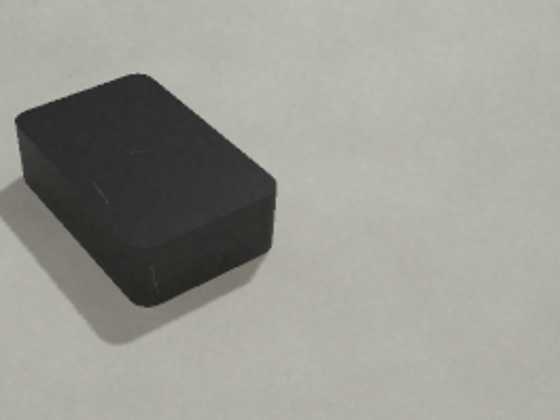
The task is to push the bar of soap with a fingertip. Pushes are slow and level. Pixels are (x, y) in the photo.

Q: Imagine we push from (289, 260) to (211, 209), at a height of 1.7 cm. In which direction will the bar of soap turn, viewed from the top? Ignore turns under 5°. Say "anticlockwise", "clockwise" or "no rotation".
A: no rotation
